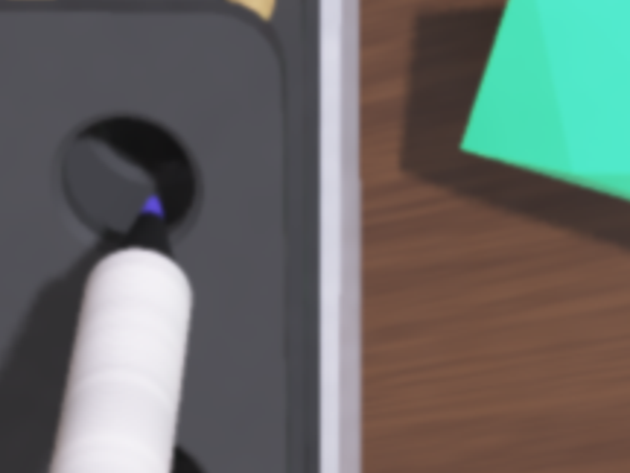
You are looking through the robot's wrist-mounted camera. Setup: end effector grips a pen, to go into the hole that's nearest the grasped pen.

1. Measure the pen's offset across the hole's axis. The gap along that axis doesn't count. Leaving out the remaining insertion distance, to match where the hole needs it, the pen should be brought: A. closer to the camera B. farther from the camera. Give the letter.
B
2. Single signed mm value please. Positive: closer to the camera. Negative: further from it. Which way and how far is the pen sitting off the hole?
3.6
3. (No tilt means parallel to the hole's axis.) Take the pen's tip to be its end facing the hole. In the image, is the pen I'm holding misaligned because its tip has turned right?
No
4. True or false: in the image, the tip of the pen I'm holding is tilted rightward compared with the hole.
False
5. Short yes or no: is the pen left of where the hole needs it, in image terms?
No
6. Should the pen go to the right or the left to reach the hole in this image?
The left
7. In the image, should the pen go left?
Yes
